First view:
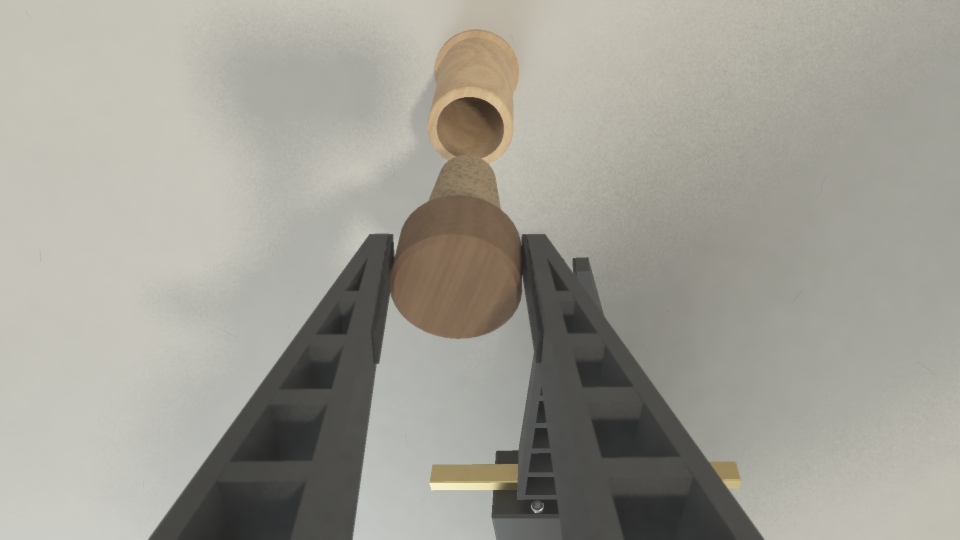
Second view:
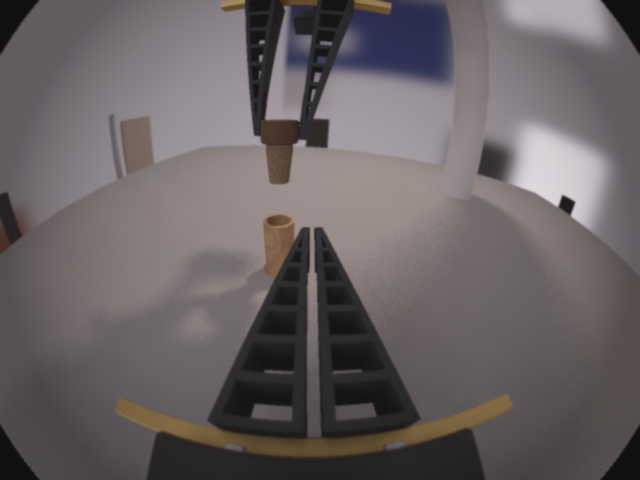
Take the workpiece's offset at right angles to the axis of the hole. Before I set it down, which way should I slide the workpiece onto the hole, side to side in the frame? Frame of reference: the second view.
Left
